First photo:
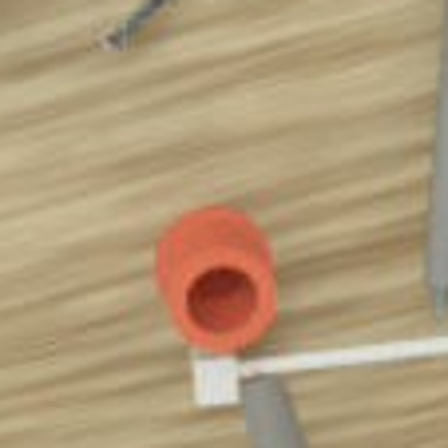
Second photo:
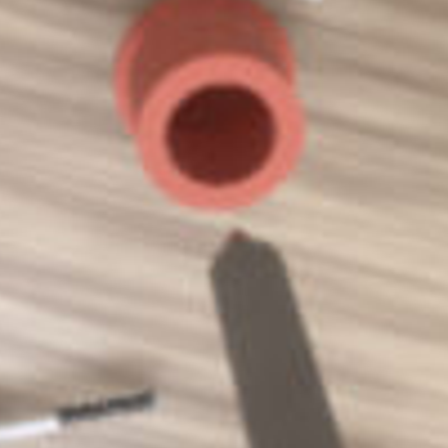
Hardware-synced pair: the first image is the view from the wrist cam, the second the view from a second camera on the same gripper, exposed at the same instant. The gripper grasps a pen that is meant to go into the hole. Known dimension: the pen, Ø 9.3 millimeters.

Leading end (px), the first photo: [257, 372]
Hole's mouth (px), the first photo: [222, 300]
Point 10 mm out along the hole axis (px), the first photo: [226, 317]
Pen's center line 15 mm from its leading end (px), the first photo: [267, 407]
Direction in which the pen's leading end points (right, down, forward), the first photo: [0.00, -0.47, 0.88]
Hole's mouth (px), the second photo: [220, 135]
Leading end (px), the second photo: [235, 229]
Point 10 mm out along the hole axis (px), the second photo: [228, 162]
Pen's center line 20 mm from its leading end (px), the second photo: [255, 303]
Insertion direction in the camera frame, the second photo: [0.00, -0.47, 0.88]
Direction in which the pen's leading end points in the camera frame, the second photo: [0.00, -0.47, 0.88]
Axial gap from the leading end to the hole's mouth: 37.1 mm
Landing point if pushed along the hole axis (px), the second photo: [204, 121]
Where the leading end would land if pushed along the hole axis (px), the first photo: [236, 303]
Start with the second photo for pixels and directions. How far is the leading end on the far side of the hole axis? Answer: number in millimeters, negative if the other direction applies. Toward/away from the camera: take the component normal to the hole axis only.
-2.8
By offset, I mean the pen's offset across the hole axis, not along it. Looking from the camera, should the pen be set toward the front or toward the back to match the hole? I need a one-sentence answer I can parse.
It should be set toward the back.
